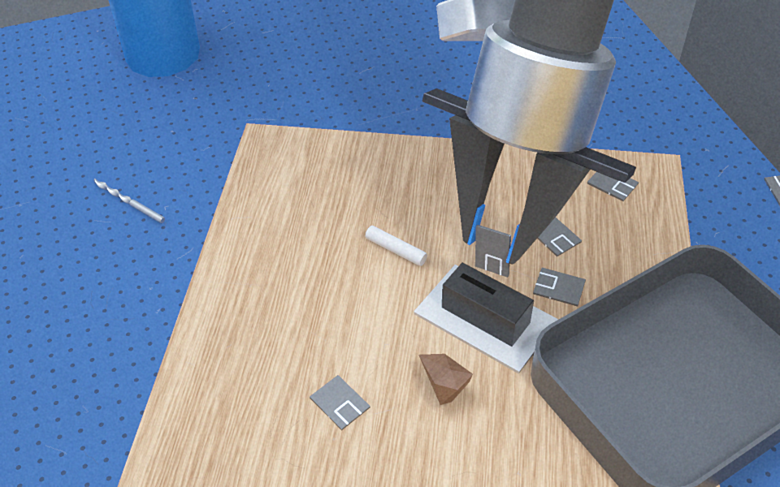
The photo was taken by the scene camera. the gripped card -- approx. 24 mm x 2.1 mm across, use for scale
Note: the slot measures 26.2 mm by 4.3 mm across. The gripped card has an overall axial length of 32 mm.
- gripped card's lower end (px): x=491, y=271
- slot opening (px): x=477, y=283
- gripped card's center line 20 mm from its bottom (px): x=492, y=246
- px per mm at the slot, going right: 1.5
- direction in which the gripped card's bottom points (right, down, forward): [0.03, 0.83, 0.55]
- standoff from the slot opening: 13.9 mm
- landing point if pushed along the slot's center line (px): x=490, y=284
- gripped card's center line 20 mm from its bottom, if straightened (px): x=494, y=251
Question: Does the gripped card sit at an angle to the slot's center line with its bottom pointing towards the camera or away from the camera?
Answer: towards
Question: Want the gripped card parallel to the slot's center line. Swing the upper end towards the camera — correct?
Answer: yes
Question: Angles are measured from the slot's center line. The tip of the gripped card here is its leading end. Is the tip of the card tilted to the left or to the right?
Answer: The tip is tilted to the right.
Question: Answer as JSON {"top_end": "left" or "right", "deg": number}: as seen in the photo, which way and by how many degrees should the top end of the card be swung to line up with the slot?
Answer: {"top_end": "right", "deg": 3.1}
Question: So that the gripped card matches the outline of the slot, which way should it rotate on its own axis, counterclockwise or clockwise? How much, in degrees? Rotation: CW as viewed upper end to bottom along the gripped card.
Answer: 2.9 deg clockwise
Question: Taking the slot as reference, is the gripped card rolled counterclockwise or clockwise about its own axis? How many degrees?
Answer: 2.9 deg counterclockwise
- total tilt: 15.4 deg
